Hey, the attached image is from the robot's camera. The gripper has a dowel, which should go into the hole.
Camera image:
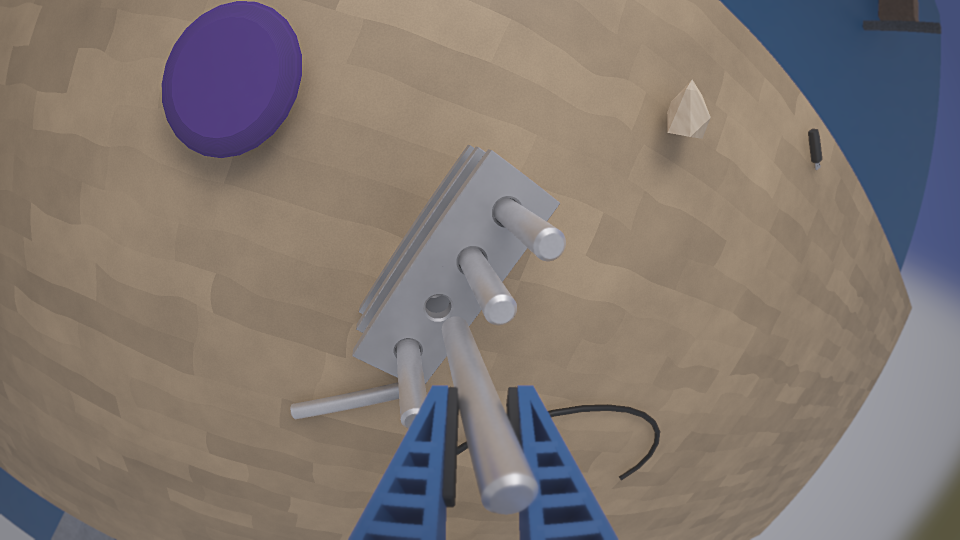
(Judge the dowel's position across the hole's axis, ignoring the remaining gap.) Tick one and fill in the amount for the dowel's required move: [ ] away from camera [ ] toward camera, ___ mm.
Toward camera, 1.0 mm

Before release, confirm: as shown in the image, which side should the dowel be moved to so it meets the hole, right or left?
Left

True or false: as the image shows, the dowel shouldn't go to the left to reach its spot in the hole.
False

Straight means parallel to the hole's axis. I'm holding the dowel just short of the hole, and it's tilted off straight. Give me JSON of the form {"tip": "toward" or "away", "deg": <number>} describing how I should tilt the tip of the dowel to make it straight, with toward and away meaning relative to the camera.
{"tip": "toward", "deg": 9.7}
